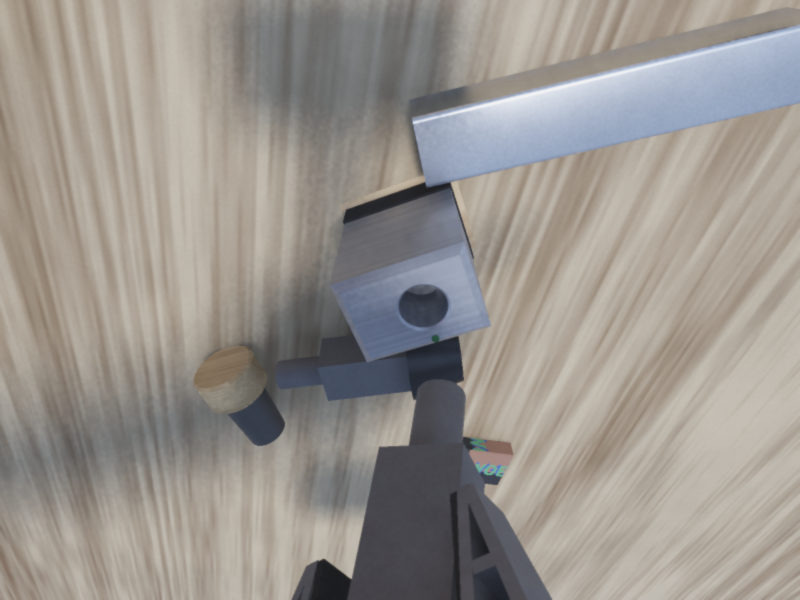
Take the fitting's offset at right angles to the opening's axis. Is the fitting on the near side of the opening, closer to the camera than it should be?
No
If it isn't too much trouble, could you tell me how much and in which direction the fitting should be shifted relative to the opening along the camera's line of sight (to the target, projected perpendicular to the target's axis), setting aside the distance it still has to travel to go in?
10.0 mm toward the camera
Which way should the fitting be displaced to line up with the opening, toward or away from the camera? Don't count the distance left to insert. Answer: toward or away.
toward
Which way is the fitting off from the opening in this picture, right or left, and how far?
Right, 2.4 mm
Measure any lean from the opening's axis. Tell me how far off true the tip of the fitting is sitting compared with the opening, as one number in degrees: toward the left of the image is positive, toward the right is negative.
-10°
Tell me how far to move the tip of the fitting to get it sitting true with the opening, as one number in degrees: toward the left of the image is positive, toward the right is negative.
10°
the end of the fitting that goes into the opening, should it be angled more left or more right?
left
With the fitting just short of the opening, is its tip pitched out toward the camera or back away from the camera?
Out toward the camera
